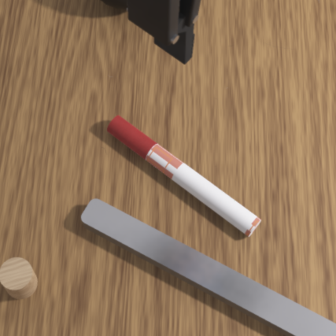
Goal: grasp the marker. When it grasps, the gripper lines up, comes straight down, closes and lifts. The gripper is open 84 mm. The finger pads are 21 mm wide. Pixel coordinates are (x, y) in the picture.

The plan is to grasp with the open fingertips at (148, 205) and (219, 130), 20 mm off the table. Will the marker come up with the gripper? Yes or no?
No
